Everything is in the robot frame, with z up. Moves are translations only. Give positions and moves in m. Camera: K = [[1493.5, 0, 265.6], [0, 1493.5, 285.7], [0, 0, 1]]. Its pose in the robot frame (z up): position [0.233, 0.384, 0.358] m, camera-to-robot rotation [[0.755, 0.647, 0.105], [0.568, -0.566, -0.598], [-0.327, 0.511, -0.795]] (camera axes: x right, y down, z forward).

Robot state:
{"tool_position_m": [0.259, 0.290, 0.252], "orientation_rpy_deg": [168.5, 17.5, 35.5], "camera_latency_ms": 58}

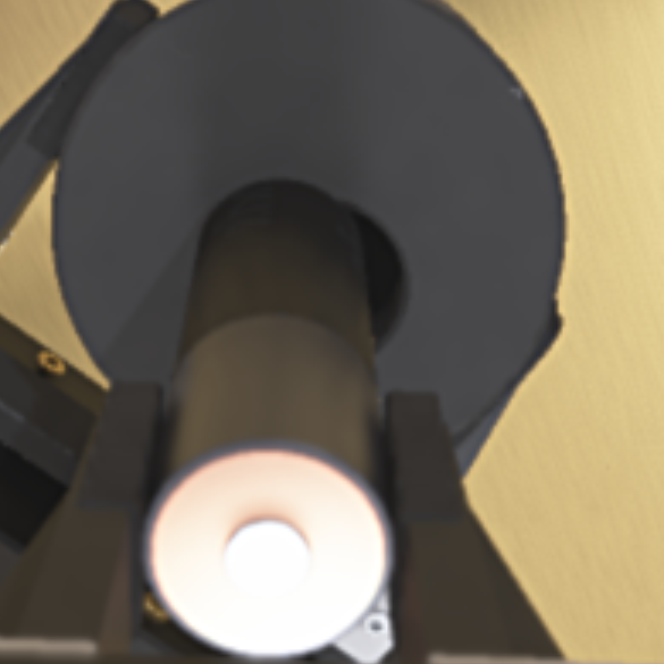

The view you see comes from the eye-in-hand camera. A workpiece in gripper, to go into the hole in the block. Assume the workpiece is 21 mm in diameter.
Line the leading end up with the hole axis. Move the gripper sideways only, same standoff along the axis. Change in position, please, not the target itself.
[0.007, 0.000, 0.000]
